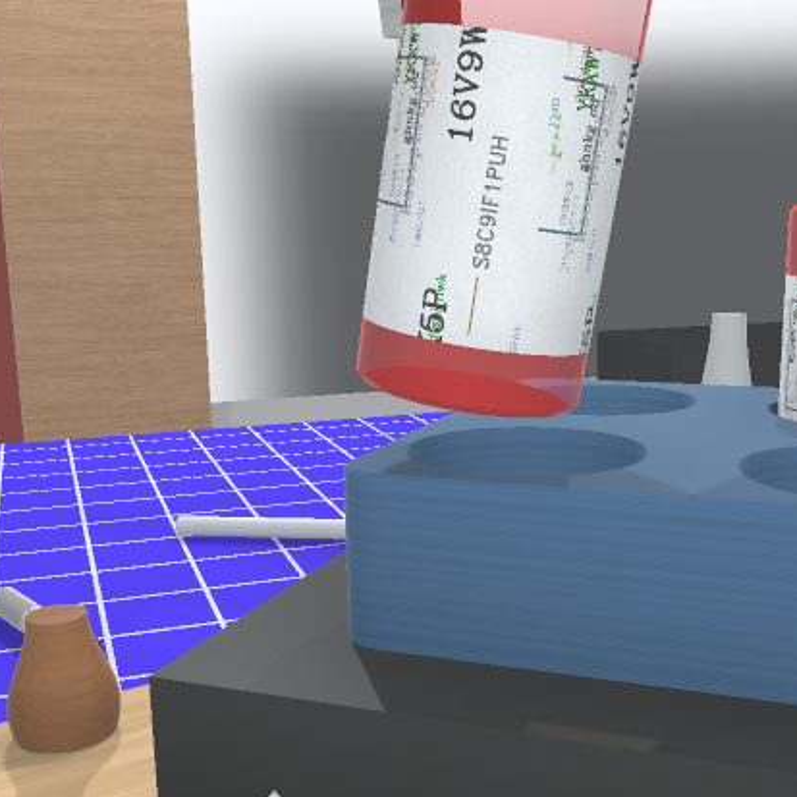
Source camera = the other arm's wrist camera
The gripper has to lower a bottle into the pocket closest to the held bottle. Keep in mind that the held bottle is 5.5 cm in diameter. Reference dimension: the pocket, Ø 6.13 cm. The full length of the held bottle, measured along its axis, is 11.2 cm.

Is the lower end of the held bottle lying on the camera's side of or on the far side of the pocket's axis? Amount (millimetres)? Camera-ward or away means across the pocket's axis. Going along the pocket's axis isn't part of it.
Hard to tell from this view: somewhere between 9.0 mm to the camera's side and 1.0 mm to the far side. A closer look or another angle would help.

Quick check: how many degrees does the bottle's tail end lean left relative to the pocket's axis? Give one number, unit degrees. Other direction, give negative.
-9

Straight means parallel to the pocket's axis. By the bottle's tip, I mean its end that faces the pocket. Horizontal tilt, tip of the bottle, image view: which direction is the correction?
Right

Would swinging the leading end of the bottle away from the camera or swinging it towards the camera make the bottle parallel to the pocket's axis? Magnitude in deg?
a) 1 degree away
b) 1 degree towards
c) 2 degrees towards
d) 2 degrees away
c

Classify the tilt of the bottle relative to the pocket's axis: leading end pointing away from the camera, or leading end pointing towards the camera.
Away

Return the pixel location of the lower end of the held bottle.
[466, 390]

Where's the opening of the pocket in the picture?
[526, 449]

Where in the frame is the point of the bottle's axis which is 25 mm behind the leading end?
[482, 289]

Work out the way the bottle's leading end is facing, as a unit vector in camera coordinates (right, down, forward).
[-0.15, 0.96, 0.25]

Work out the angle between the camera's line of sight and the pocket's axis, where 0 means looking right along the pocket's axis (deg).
78

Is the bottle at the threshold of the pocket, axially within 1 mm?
No

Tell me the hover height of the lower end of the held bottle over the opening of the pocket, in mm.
15.8

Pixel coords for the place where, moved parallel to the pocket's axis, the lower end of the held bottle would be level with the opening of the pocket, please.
[467, 453]

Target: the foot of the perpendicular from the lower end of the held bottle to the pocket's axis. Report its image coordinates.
[526, 387]
